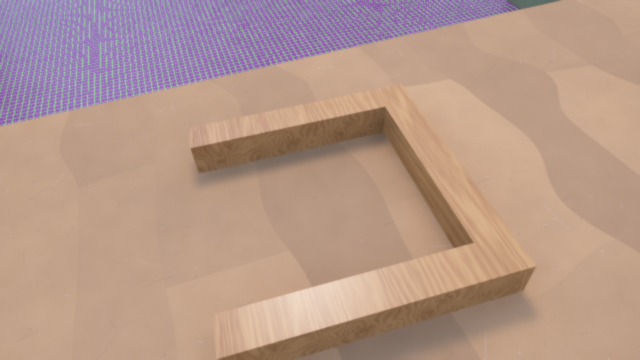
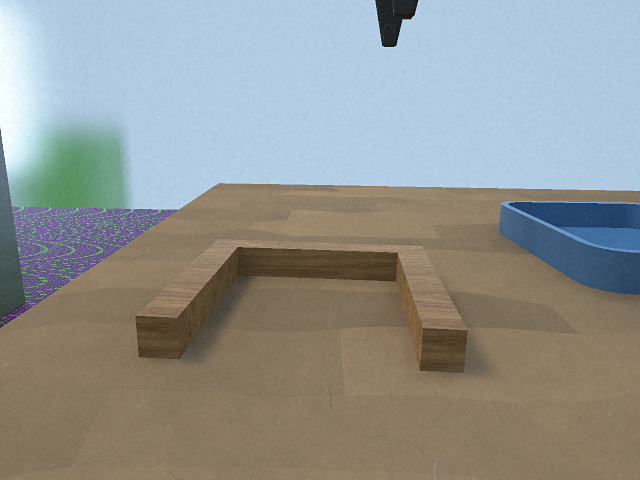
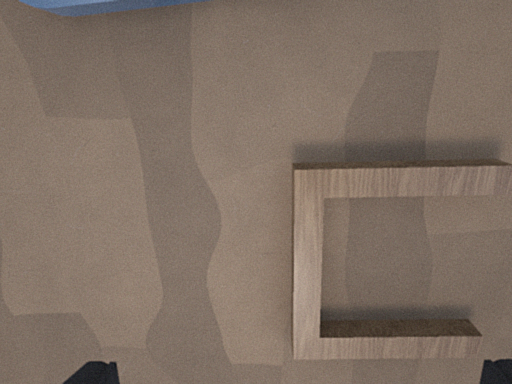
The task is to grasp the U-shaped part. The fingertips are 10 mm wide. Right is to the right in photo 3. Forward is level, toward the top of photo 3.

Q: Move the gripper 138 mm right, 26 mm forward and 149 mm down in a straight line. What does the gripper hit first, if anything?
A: The U-shaped part
